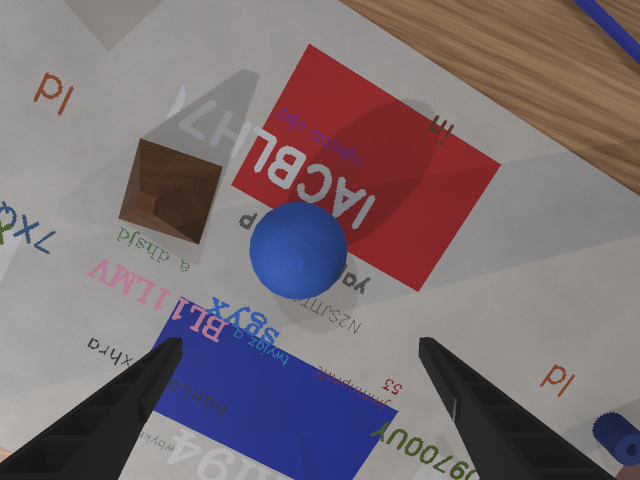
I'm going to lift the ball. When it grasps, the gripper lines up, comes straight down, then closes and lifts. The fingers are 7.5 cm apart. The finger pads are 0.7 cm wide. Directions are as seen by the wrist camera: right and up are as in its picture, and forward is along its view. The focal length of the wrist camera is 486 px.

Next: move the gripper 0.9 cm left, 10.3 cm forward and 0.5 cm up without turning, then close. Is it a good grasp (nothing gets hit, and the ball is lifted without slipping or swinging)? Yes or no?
No
